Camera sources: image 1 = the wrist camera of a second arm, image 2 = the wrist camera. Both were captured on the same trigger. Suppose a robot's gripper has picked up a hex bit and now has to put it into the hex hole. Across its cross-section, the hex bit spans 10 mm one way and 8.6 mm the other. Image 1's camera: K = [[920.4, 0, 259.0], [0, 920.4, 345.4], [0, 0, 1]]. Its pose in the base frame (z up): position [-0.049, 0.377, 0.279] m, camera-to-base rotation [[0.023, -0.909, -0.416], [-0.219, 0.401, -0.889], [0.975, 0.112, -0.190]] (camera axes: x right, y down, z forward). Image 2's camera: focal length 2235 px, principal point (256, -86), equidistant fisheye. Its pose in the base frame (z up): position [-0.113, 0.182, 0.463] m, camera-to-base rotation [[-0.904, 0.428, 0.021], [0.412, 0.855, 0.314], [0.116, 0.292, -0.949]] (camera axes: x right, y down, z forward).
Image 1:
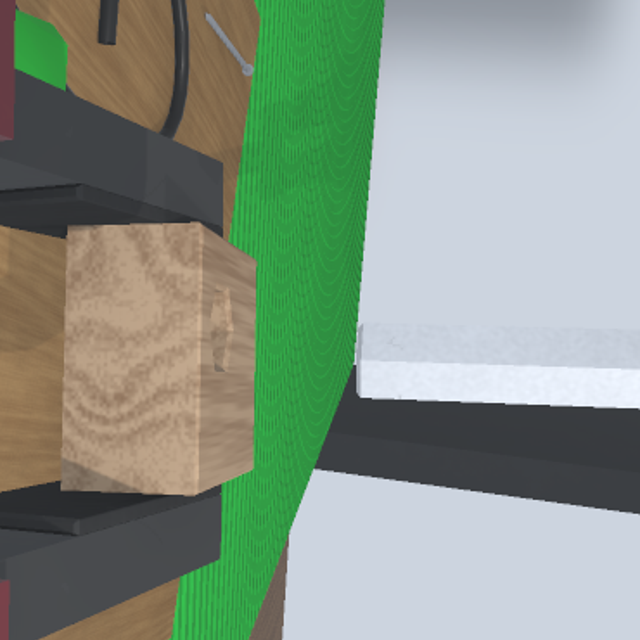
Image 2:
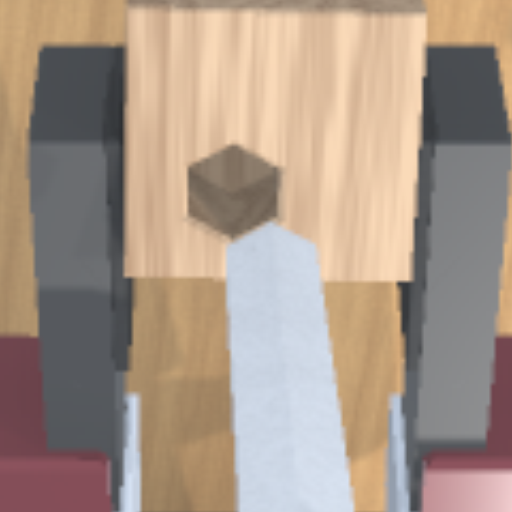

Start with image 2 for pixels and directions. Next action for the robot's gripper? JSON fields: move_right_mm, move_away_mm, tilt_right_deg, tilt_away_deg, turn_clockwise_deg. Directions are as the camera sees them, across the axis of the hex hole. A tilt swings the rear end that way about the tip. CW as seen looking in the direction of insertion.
{"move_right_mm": -3.6, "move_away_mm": -0.2, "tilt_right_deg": -1, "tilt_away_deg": 2, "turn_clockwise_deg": 2}
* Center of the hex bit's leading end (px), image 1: (358, 359)
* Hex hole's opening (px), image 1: (222, 328)
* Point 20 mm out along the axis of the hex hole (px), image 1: (388, 329)
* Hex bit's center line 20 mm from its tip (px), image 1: (534, 365)
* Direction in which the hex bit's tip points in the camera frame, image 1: [-0.99, -0.03, 0.16]
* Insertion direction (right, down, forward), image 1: [-0.98, -0.01, 0.20]
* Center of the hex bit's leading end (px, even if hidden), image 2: (270, 266)
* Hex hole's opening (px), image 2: (232, 194)
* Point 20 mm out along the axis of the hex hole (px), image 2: (233, 282)
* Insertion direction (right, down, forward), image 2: [-0.01, -0.30, 0.95]
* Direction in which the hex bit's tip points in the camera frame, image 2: [-0.03, -0.27, 0.96]
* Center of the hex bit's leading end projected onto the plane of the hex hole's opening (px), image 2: (267, 195)
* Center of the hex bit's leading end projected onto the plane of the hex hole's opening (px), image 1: (221, 358)
